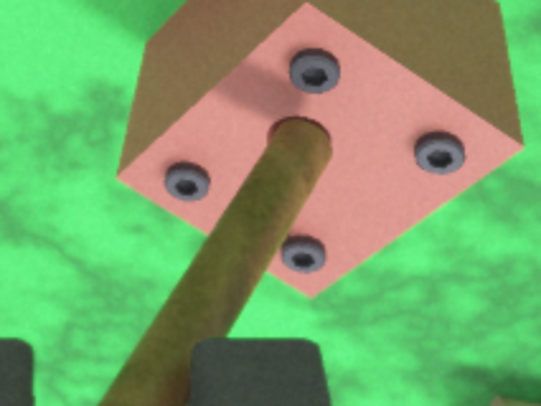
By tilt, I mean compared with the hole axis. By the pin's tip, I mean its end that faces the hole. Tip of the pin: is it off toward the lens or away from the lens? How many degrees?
Away from the lens, 4°

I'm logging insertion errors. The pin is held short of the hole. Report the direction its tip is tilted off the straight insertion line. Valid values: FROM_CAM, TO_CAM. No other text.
FROM_CAM

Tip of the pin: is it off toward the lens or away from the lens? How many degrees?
Away from the lens, 4°

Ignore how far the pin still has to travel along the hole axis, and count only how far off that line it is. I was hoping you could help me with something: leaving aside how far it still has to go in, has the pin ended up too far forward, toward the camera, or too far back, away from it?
forward

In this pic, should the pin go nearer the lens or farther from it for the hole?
Farther

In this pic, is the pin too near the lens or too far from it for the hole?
Too near

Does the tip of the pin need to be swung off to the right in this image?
No.
